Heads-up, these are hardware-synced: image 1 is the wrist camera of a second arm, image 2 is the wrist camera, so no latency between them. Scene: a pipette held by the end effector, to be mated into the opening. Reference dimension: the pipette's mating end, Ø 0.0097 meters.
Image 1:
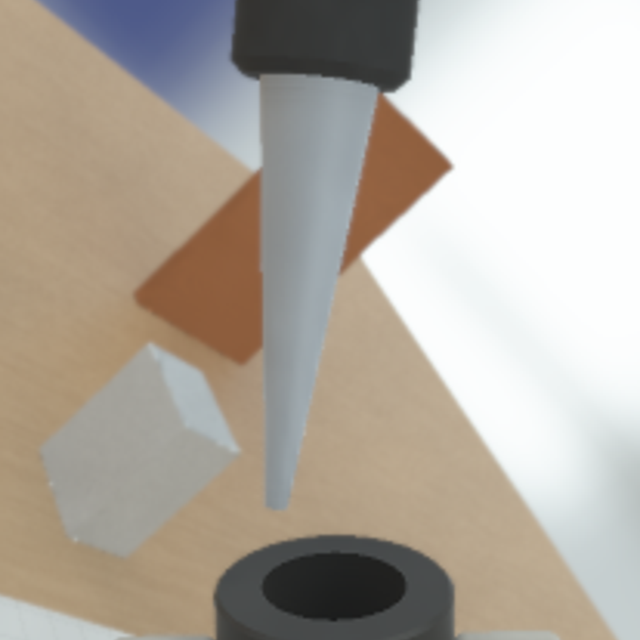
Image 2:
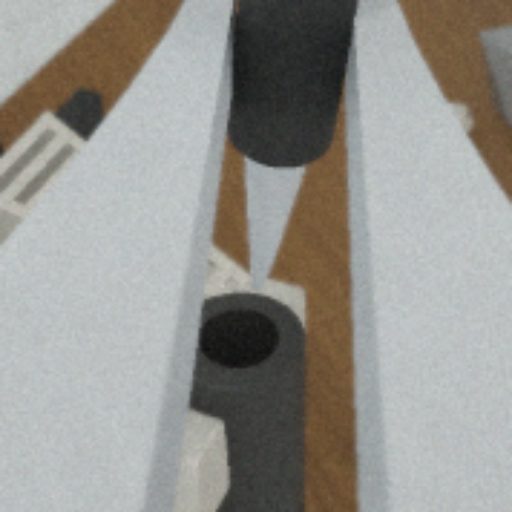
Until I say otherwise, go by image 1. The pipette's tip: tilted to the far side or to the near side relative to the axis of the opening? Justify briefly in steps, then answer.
If it were straight, the pipette would be seen about 66° from end-on
It's seen about 75° from end-on
Its back end leans 75 - 66 = 9° to the far side, so its tip points to the near side
Answer: Near side

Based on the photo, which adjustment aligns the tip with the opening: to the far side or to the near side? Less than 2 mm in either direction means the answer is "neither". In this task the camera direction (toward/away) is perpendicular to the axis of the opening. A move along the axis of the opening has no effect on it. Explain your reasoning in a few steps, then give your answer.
Image 1: tip at x=276, y=506, opening at x=334, y=584
Image 2: tip at x=258, y=287, opening at x=238, y=337
Let g be the gap along the axis, d the offset away from image 1's camera, and s the offset to the right in image 1
s ≈ -4.8 mm
In image 1 it looks 6.5 mm out along the axis: 0.89 g + 0.46 d + 0.01 s = 6.5
In image 2 it looks 3.2 mm across the axis (right is positive): 0.9 d - 0.43 s = 3.2
Solving: g = 6.7 mm, d = 1.3 mm
Answer: neither

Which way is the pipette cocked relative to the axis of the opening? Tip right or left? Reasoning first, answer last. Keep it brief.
Tip at x=276, y=506
30 mm back along its center line: x=312, y=148
If it were straight, that would be at x=265, y=148
The difference has a component of 46.6 px right
At about 12.65 px/mm, that's 46.6 / 12.65 = 3.7 mm
Its back end leans asin(3.7 / 30) = 7° that way, so its tip points left
Answer: Left
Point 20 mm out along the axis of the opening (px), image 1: x=331, y=360
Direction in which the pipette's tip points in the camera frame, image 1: [-0.10, 0.98, 0.14]
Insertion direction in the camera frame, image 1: [0.02, 0.95, 0.30]
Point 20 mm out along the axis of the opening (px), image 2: x=235, y=240
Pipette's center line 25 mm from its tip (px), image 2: x=272, y=181
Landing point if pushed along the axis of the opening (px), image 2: x=258, y=318
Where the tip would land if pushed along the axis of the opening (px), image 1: x=278, y=579

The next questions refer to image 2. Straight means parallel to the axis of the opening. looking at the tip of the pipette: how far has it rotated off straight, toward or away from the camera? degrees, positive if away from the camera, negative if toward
+10°
